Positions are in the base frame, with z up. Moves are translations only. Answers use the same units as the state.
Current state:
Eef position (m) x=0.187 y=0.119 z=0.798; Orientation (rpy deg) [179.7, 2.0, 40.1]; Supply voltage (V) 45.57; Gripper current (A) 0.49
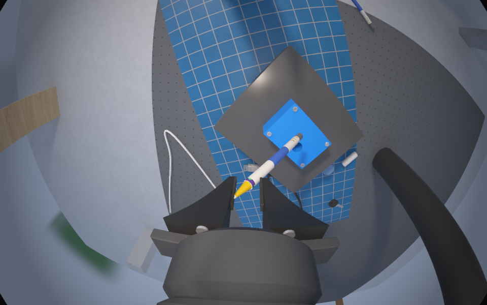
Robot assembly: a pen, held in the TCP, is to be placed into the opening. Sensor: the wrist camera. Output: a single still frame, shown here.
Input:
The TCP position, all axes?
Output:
x=0.187 y=0.119 z=0.798
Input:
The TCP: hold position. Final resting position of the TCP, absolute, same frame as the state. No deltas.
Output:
x=0.187 y=0.119 z=0.798
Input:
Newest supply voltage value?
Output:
45.57 V
